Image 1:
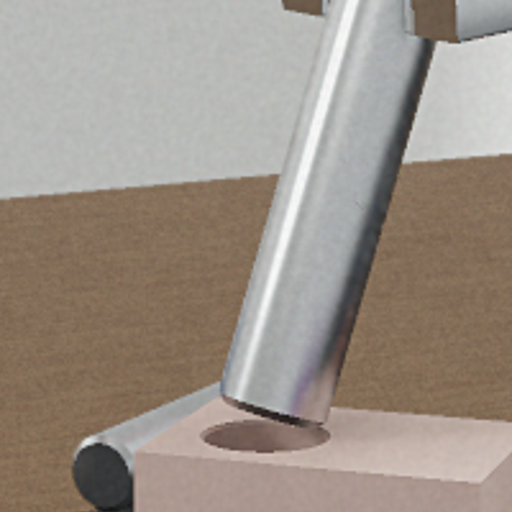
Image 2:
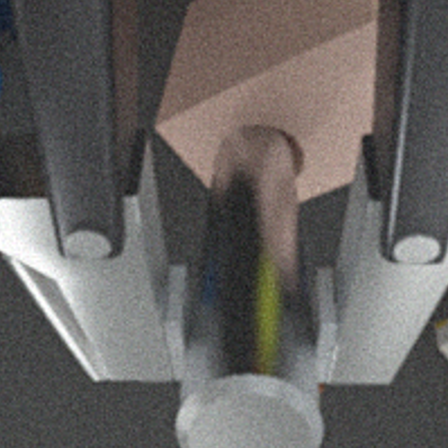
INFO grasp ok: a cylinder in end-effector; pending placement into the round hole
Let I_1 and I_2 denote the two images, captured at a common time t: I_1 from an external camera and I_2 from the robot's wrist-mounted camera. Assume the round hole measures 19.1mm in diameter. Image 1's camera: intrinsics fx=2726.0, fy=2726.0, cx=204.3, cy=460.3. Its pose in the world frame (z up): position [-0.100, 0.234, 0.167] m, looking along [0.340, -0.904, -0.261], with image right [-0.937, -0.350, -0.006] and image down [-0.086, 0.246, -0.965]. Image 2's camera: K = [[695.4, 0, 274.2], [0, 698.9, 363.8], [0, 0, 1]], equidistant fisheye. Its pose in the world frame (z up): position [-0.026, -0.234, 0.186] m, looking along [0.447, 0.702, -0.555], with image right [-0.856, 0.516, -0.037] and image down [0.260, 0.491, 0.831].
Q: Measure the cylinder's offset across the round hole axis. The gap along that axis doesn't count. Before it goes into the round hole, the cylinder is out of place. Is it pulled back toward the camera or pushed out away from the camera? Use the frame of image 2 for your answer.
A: Pulled back
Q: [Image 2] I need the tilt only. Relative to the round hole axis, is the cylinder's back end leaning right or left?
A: right
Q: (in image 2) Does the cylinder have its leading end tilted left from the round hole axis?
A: yes
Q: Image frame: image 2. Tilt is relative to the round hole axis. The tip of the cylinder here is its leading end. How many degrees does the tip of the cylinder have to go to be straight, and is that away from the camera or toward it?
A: 19°, toward the camera
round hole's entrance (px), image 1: (265, 435)
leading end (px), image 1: (269, 415)
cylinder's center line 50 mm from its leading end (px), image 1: (360, 102)
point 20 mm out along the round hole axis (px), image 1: (265, 308)
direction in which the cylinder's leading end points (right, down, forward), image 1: [-0.27, 0.96, 0.10]
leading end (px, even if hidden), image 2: (253, 159)
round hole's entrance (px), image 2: (262, 160)
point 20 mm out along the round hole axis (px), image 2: (258, 221)
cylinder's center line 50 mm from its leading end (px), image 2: (251, 271)
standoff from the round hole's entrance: 2.5 mm
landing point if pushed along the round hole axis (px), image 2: (254, 152)
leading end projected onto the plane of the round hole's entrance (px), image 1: (269, 430)
